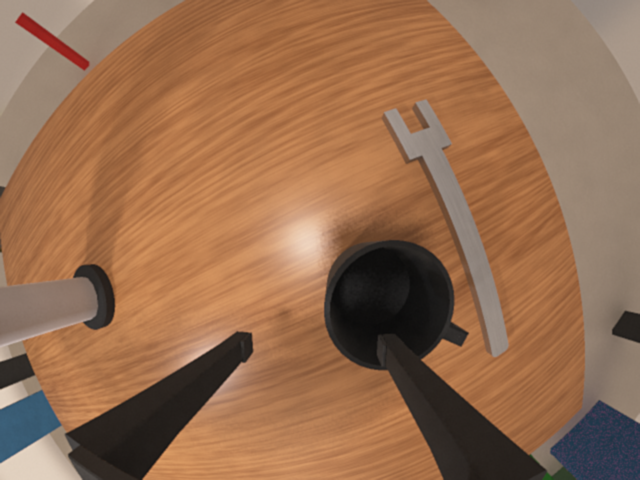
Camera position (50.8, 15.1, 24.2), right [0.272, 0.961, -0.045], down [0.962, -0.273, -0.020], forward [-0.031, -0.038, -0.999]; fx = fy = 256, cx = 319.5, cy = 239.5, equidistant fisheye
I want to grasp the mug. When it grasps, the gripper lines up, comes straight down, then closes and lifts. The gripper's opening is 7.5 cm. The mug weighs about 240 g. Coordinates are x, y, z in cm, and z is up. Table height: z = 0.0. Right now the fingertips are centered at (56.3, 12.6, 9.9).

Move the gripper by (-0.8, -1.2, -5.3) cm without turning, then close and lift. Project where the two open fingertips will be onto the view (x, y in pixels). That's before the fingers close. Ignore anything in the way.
(256, 312) and (349, 314)

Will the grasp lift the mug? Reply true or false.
true
